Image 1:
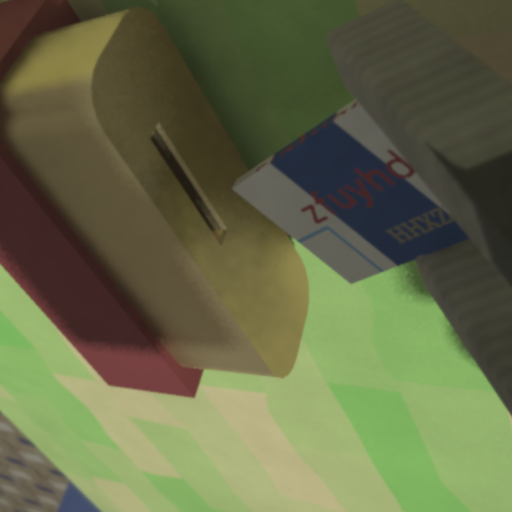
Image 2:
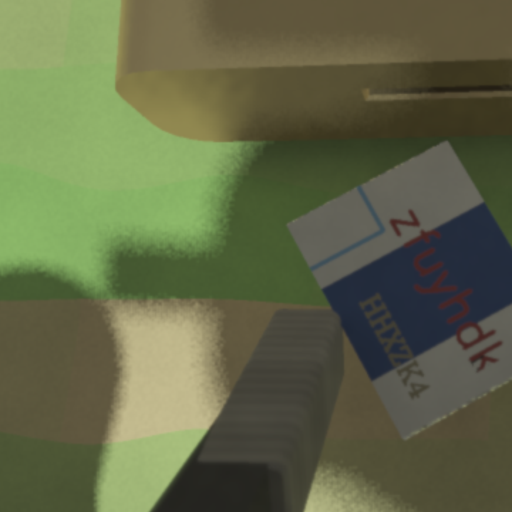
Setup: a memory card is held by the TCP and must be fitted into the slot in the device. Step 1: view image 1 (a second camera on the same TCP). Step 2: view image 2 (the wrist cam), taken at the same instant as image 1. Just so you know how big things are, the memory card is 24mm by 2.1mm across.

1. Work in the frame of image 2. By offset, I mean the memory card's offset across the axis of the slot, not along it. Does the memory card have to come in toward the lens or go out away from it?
in

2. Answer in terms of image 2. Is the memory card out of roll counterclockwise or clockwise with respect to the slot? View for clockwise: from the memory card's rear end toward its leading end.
clockwise

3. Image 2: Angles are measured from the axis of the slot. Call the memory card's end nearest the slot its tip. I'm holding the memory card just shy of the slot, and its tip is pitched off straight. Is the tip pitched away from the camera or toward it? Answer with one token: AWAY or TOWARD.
AWAY

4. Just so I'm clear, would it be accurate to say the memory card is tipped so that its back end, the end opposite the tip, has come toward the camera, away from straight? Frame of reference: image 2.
Yes
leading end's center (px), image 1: (292, 232)
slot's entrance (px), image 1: (191, 186)
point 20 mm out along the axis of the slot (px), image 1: (311, 177)
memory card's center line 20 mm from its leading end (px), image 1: (385, 184)
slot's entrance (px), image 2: (457, 92)
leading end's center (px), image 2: (368, 184)
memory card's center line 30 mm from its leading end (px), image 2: (479, 379)
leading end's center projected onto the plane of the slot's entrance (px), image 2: (370, 95)
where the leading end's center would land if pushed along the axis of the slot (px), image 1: (222, 233)
